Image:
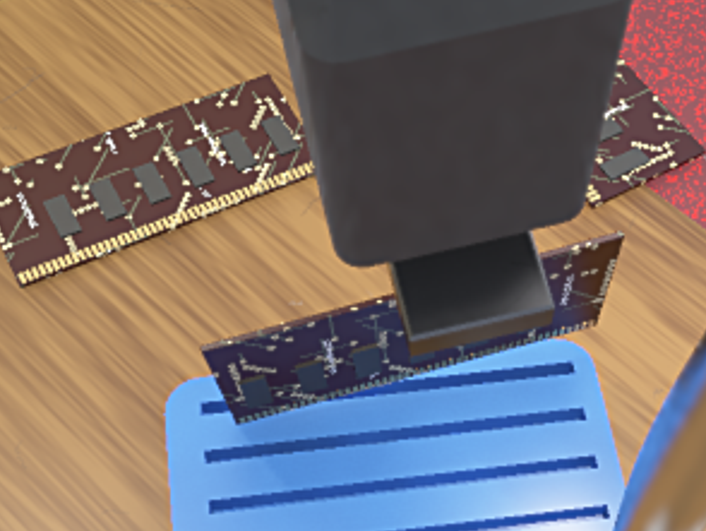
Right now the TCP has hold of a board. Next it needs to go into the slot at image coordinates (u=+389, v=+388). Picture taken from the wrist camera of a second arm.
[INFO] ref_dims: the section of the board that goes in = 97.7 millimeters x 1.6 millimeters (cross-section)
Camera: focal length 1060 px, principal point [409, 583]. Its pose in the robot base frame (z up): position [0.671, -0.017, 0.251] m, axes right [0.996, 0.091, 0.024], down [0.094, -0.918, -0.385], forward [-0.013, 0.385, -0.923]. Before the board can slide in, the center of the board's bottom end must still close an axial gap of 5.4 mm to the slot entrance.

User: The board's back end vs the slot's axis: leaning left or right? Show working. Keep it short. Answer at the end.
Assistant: Bottom at [417, 372]
10 mm back along its center line: [416, 355]
If it were straight, that would be at [418, 350]
The difference has a component of 1.7 px left
At about 3.96 px/mm, that's 1.7 / 3.96 = 0.4 mm
Its back end leans asin(0.4 / 10) = 2° that way, so its bottom points right
Answer: Left

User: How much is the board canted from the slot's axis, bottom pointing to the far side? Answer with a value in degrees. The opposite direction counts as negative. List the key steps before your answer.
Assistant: Bottom at [417, 372]
10 mm back along its center line: [416, 355]
If it were straight, that would be at [418, 350]
The difference has a component of 5.4 px to the near side
At about 3.33 px/mm, that's 5.4 / 3.33 = 1.6 mm
Its back end leans asin(1.6 / 10) = 9° that way, so its bottom points to the far side
Answer: 9

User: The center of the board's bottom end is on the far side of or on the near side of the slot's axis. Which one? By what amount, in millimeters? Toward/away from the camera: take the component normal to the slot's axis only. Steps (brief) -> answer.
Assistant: Bottom at [417, 372], slot at [389, 388]
Gap along the axis ≈ 5.4 mm
Pushed straight in, it lands at [416, 384]
Its miss has a component of 4.7 px to the far side
Scale that way ≈ 3.21 px/mm
Offset = 4.7 / 3.21 = 1.5 mm
Answer: 1.5 mm to the far side

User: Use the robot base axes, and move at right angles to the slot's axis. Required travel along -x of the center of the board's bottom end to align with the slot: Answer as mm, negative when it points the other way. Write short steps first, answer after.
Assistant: Move right ≈ -7.0 mm, along [1.00, 0.07, 0.00]
Move to the far side ≈ -1.5 mm, along [-0.07, 1.00, 0.00]
x: -7.0 × 1.0 + -1.5 × -0.07 = -6.9 mm
Answer: 6.9

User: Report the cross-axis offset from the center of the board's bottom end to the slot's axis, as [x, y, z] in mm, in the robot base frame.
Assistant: [-6.9, -1.9, 0.0]

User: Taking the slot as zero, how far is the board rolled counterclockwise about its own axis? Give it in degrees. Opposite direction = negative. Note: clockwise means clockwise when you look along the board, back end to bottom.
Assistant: 8

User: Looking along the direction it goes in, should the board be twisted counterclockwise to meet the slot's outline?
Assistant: No.

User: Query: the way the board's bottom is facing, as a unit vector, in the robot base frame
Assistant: [0.03, 0.16, -0.99]

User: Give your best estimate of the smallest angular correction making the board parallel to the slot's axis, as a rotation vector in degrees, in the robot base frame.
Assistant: [-9, 2, 0]

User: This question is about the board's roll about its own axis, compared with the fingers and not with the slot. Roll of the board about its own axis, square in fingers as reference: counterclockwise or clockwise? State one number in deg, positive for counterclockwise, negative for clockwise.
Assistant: 3
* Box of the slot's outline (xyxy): [201, 361, 573, 415]
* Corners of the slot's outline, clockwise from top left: [201, 402], [570, 361], [573, 373], [202, 415]
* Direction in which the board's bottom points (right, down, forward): [0.02, 0.23, 0.97]
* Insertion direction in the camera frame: [-0.02, 0.38, 0.92]
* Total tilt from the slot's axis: 10°
